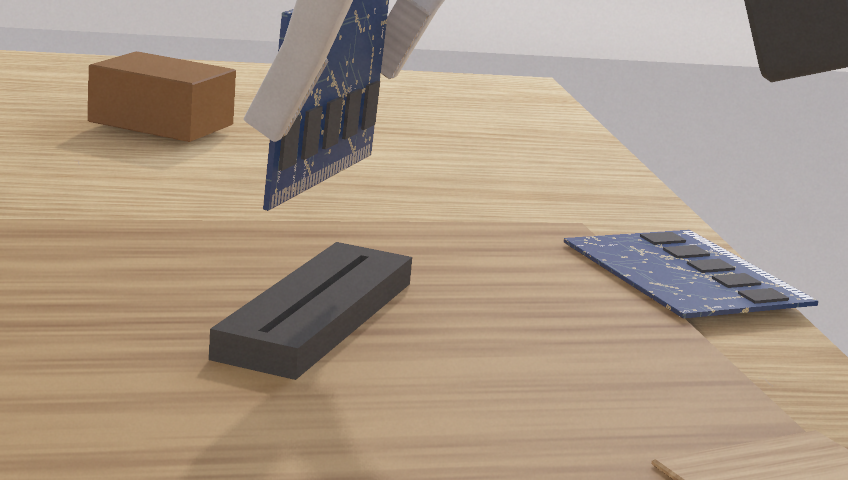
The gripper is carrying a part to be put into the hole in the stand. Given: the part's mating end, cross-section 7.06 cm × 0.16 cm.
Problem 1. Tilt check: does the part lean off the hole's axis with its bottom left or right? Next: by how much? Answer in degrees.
2° left
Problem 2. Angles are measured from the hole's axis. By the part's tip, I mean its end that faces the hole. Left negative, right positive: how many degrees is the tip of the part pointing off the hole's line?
-2°
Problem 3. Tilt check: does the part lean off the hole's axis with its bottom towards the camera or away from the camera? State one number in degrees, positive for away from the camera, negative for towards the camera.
0
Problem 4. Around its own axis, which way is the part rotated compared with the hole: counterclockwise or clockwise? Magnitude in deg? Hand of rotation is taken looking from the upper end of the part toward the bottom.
0°
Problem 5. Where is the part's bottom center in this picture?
(320, 180)
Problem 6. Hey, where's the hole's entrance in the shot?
(317, 291)
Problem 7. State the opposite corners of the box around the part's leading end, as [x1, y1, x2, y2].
[265, 155, 369, 210]
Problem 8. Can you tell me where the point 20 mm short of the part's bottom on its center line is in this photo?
(328, 109)
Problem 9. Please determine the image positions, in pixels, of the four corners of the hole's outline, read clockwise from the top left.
(258, 330), (360, 255), (368, 257), (268, 332)
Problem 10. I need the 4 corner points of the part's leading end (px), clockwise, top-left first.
(265, 208), (364, 155), (369, 156), (270, 210)
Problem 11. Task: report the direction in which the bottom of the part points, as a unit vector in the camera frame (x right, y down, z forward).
[-0.12, 0.95, 0.30]
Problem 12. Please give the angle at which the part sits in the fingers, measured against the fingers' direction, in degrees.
25
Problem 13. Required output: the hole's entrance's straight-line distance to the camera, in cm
45.3 cm
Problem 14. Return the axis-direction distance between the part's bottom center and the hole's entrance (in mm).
32.3
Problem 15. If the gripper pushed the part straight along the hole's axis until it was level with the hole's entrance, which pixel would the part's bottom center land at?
(313, 292)
